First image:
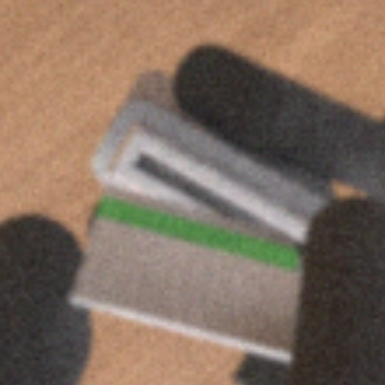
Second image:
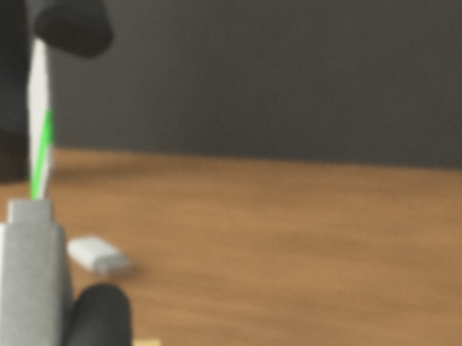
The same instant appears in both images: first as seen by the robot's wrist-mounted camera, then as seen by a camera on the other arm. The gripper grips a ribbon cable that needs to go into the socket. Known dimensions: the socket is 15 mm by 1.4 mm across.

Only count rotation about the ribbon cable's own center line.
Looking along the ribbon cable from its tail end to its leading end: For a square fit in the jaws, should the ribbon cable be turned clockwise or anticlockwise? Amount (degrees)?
Anticlockwise, 21°
